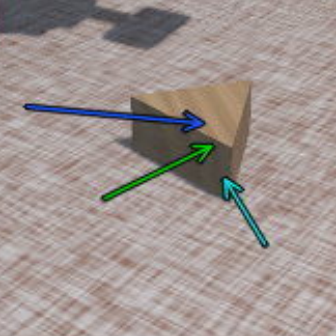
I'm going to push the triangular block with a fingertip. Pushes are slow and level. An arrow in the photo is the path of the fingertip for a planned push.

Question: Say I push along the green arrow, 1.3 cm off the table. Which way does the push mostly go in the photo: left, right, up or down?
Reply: right

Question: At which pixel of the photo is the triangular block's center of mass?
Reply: (204, 132)

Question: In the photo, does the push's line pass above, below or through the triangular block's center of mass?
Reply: Below it

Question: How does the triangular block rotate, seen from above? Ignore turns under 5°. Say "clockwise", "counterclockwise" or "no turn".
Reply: counterclockwise
